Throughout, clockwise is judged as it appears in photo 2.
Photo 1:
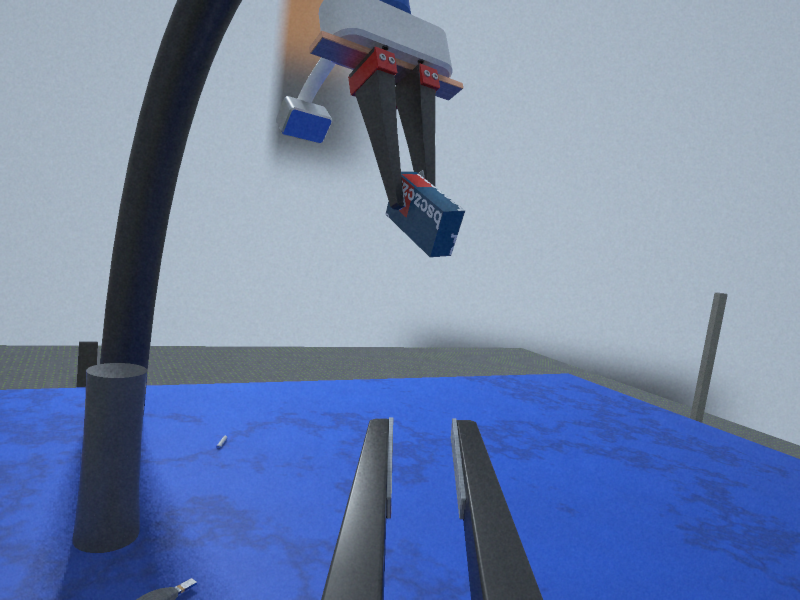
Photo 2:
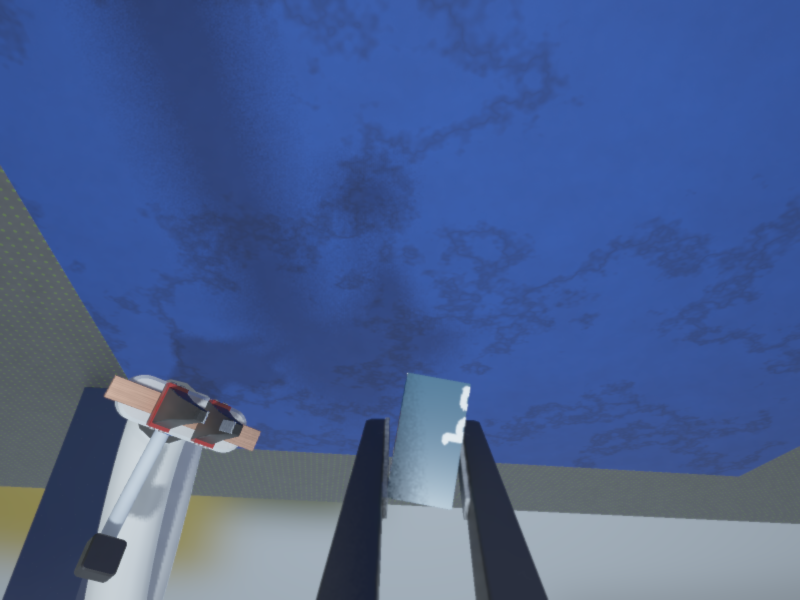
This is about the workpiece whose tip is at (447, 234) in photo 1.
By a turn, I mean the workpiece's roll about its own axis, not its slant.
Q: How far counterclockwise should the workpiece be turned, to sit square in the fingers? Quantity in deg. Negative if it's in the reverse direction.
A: +9
